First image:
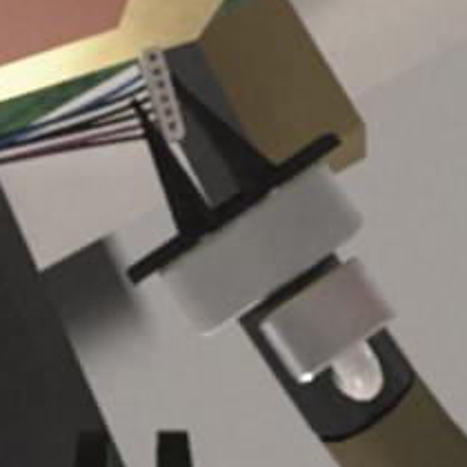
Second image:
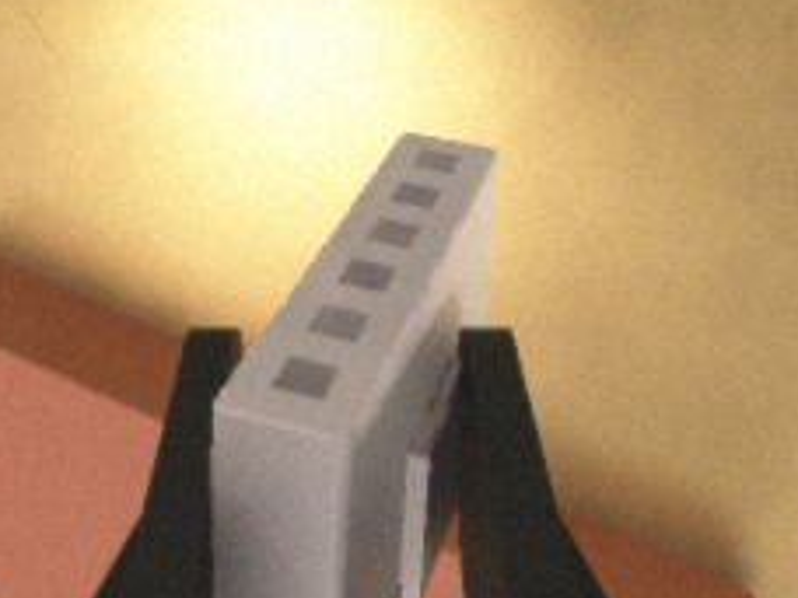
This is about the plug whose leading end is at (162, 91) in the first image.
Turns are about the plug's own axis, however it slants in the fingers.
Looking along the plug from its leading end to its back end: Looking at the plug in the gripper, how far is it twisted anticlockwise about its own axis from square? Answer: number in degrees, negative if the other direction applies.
-19
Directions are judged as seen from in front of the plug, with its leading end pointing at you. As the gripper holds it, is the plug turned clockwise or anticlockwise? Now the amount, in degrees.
clockwise, 19 degrees
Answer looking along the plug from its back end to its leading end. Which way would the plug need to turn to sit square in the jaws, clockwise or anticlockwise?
clockwise
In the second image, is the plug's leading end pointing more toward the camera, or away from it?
toward
